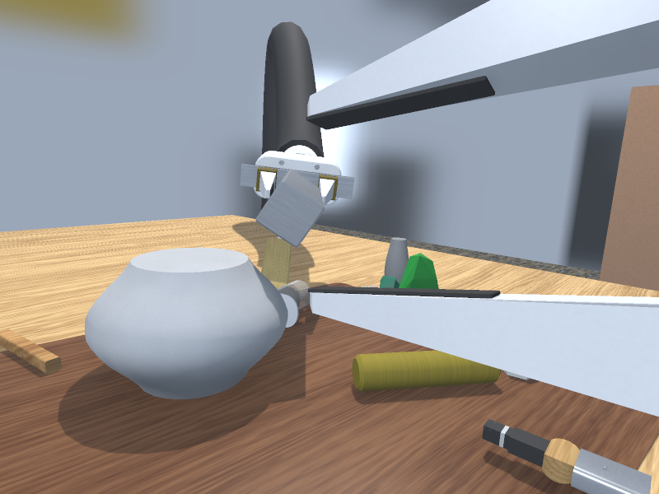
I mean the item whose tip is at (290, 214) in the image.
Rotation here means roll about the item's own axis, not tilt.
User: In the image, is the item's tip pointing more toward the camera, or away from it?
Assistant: Toward

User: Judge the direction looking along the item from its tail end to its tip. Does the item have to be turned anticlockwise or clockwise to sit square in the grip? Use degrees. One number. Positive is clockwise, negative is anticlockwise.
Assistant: +28

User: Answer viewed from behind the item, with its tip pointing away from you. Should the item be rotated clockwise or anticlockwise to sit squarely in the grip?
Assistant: Clockwise

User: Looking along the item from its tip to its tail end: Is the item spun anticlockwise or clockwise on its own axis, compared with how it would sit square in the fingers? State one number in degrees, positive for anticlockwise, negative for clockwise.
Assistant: -28

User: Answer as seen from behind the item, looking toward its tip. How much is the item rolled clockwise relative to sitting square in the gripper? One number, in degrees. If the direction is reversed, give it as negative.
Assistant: -28
